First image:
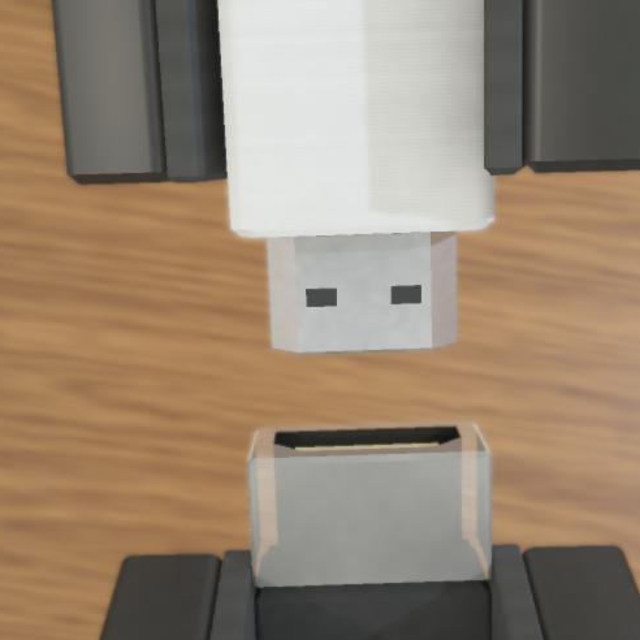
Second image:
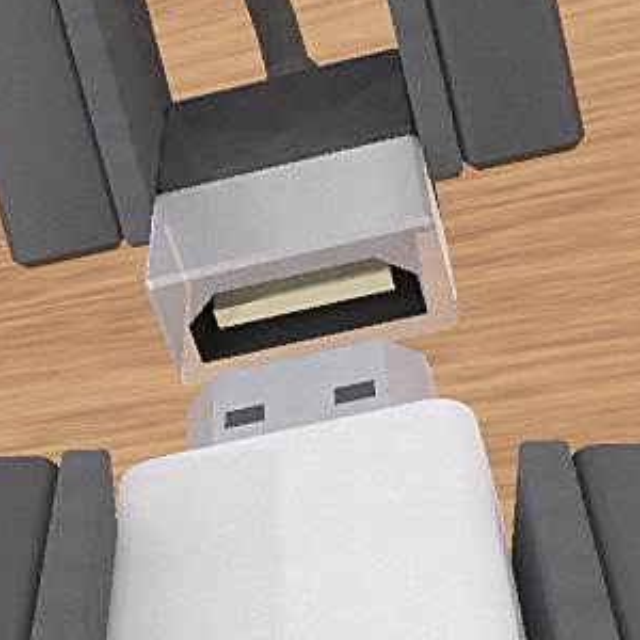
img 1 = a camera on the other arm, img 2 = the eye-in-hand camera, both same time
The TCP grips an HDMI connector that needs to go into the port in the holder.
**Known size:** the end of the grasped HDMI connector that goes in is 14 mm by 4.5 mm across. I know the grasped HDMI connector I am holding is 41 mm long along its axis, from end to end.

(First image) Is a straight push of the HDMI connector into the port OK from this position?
Yes. It's lined up and straight, so guide it straight in.
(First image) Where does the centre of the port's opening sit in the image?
(366, 438)
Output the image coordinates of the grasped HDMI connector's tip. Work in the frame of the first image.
(364, 347)
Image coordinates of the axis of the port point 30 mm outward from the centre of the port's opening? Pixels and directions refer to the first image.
(355, 34)
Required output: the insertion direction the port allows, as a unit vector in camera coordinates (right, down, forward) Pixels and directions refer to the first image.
[0.03, 0.98, 0.20]
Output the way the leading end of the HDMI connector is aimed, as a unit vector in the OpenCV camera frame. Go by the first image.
[0.03, 0.98, 0.20]
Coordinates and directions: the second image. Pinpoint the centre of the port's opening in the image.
(304, 307)
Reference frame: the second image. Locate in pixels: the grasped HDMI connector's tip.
(307, 384)
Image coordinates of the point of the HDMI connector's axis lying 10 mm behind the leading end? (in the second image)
(313, 510)
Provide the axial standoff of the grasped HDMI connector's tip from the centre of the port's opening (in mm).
7
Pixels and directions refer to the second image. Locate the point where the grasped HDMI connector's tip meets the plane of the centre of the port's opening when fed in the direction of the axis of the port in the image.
(304, 308)
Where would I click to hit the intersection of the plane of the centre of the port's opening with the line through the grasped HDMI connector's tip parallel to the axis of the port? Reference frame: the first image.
(366, 438)
